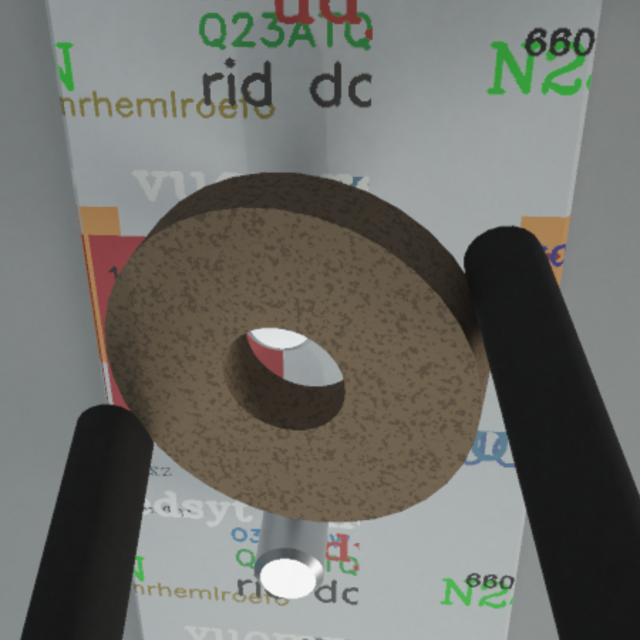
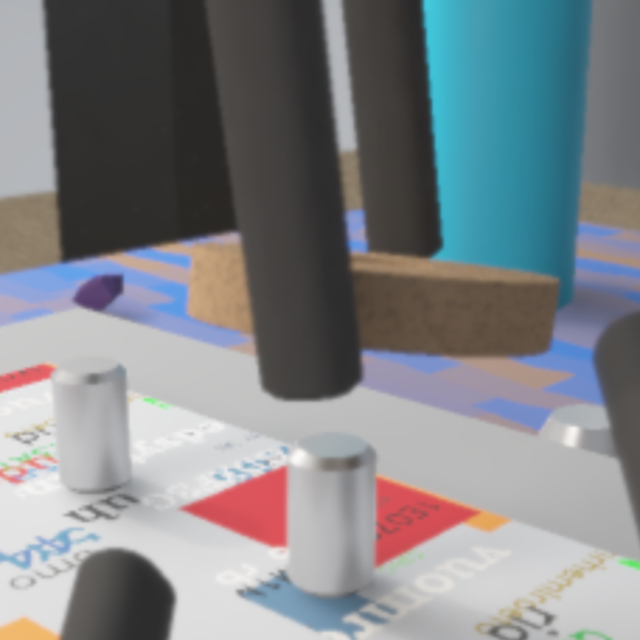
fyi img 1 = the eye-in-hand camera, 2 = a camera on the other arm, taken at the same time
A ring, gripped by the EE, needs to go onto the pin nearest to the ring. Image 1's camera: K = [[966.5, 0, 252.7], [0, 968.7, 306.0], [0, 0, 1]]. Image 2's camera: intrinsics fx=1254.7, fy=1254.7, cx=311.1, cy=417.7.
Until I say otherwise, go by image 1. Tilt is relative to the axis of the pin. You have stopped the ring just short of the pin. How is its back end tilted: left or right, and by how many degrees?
Left, 10°
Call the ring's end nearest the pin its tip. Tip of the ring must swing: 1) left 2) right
1
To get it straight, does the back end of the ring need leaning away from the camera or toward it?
Toward the camera
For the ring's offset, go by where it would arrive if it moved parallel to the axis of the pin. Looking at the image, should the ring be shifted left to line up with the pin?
Yes
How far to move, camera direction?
13 mm away from the camera.
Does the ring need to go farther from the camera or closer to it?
Farther from the camera, by 13 mm.
